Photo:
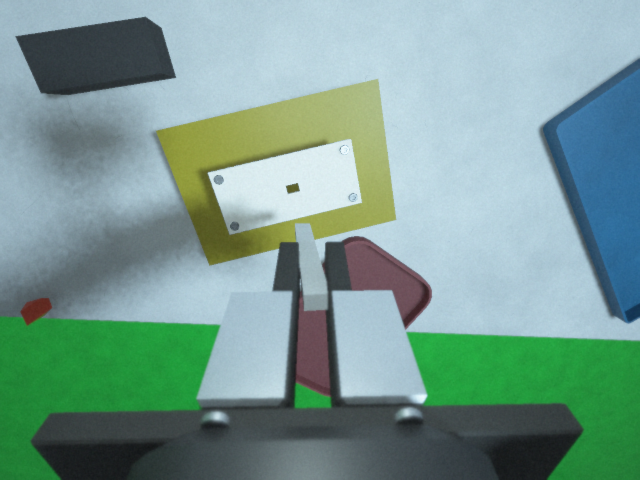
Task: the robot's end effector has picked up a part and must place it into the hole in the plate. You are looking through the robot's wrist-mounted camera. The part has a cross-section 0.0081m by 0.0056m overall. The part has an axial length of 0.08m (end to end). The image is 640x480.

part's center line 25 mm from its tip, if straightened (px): (305, 246)
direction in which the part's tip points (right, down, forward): [-0.11, -0.32, 0.94]
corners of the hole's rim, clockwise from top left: (285, 185), (298, 182), (300, 191), (287, 194)
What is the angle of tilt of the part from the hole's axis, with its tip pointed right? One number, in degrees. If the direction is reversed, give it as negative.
0
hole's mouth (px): (292, 188)
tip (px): (302, 228)
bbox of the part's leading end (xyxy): [294, 223, 309, 233]
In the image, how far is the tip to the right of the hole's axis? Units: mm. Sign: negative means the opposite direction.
+3.2
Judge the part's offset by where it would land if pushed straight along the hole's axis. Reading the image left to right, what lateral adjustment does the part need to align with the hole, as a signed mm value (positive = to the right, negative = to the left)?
-3.2 mm
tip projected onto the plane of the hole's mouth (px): (298, 206)
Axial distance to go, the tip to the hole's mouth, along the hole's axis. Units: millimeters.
Hard to tell from nearly end-on: about 34 to 56 mm. A side view would settle it.
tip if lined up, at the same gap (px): (295, 207)
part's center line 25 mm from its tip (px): (305, 243)
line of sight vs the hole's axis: 13°
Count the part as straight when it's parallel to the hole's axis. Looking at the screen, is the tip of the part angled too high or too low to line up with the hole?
Too low
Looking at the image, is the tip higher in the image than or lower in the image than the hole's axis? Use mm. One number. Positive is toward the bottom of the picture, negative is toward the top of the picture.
+12.0
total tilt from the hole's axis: 3°
